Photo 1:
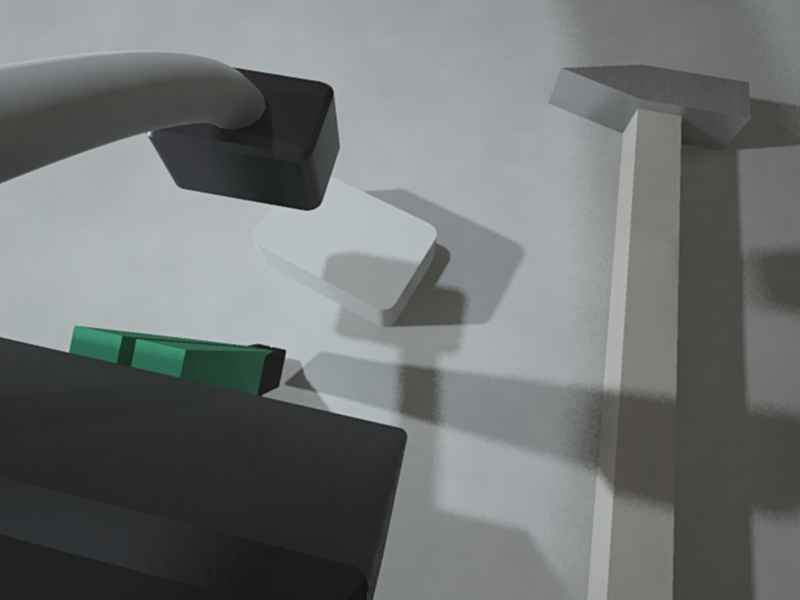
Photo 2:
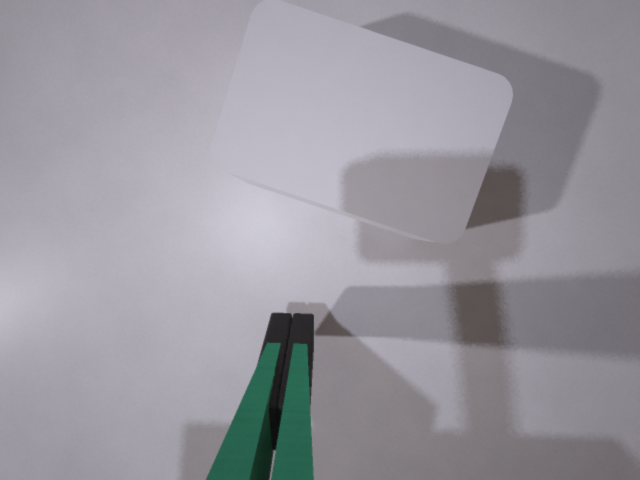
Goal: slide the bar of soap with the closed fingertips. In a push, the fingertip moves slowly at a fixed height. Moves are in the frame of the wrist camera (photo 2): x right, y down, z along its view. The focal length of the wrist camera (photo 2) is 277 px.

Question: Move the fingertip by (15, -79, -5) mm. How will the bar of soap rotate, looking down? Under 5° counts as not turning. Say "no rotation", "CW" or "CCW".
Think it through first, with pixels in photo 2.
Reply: The push goes from (293, 332) to (337, 99).
In photo 2, it goes mostly up.
The center of mass is at (355, 136).
The push's line passes left of the center of mass.
Pushing up, left of the center of mass, turns it clockwise.
Answer: CW
